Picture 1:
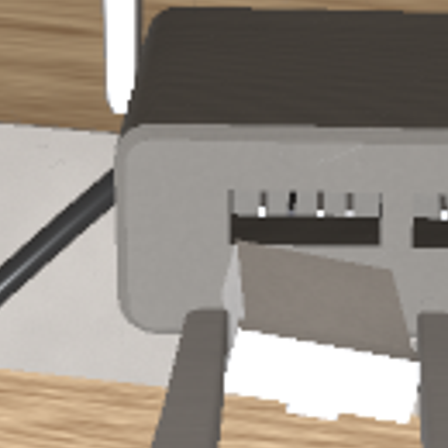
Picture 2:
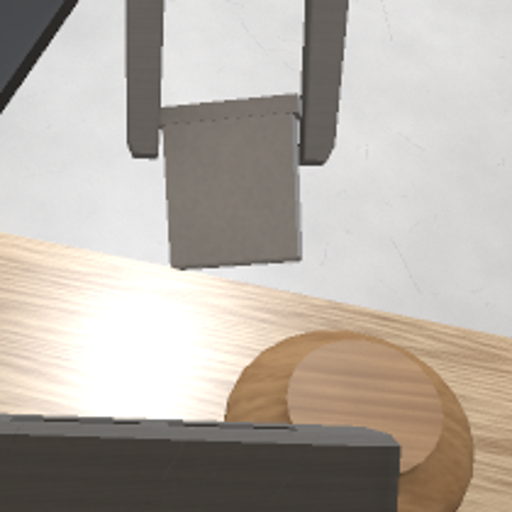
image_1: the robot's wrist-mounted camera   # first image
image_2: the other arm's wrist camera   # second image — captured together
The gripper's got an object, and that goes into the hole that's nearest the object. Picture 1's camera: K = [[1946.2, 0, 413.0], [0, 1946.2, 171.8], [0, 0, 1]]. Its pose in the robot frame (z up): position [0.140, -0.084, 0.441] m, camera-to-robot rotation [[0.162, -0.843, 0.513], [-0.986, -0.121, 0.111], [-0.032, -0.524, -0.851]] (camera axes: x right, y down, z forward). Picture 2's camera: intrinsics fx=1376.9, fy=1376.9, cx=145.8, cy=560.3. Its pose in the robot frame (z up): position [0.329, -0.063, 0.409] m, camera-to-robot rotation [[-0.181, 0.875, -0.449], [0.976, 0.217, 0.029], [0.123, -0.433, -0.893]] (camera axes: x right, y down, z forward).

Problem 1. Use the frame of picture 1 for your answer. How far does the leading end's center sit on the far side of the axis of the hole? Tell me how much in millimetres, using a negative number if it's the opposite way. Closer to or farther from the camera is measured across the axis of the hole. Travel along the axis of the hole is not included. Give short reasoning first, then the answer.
Picture 1: leading end at (307, 279), hole at (305, 218)
Picture 2: leading end at (237, 264), hole at (231, 426)
Let g be the gap along the axis, d the offset away from picture 1's camera, and s the offset to the right in picture 1
s ≈ 0.4 mm
In picture 1 it looks 5.7 mm out along the axis: 0.43 g + 0.9 d = 5.7
In picture 2 it looks 19.0 mm out along the axis: 1.0 g + 0.05 d = 19.0
Solving: g = 19.1 mm, d = -2.8 mm
Answer: -2.8
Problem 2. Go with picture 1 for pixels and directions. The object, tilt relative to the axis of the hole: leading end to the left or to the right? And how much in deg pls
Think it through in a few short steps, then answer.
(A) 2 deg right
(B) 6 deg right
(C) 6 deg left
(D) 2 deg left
Leading end at (307, 279)
10 mm back along its center line: (316, 330)
If it were straight, that would be at (305, 330)
The difference has a component of 10.9 px to the right
At about 11.24 px/mm, that's 10.9 / 11.24 = 1.0 mm
Its tail end leans asin(1.0 / 10) = 6° that way, so its leading end points to the left
Answer: C
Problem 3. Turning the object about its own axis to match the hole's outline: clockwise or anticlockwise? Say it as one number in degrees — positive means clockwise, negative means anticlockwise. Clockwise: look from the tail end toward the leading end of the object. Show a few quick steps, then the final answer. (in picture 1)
Across its leading end, its midline runs from (229, 264) to (383, 294)
Matched to the hole, that would run from (226, 281) to (386, 277)
So it's rolled about 14° clockwise
Answer: -14
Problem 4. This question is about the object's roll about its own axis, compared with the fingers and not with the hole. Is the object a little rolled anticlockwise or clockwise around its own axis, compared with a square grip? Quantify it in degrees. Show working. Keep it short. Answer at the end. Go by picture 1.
Across its leading end, its midline runs from (229, 264) to (383, 294)
Square in the fingers, that would run from (226, 281) to (386, 277)
So it's rolled about 14° clockwise
Answer: Clockwise, 14 deg
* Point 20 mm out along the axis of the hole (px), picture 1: (302, 310)
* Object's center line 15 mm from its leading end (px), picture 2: (230, 133)
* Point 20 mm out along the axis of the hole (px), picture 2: (238, 259)
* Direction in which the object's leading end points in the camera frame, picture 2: [0.06, 0.99, 0.15]
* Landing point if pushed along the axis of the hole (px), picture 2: (229, 427)
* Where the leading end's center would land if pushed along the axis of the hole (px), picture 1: (310, 194)
